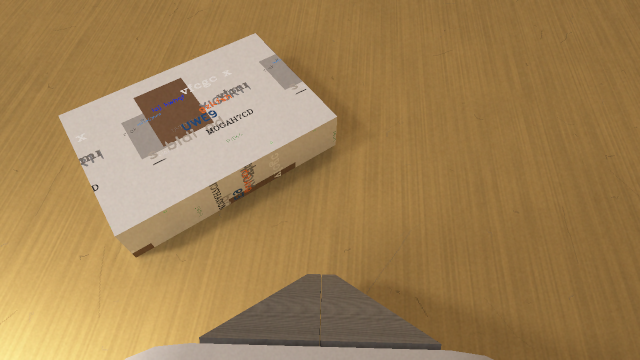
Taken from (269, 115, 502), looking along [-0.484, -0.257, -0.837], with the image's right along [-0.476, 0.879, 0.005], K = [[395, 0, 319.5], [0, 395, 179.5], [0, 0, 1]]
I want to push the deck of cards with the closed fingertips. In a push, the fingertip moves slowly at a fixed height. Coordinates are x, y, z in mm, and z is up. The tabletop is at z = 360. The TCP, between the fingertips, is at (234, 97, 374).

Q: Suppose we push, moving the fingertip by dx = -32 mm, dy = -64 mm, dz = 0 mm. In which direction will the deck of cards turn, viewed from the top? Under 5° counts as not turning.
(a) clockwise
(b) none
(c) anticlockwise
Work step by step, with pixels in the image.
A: The push goes from (321, 294) to (220, 151).
In the image, it goes mostly up.
The center of mass is at (203, 130). Projected to the push's height, it's at (200, 124).
The push's line passes through the center of mass.
Pushing up, through the center of mass, slides it with almost no turn.
Answer: b
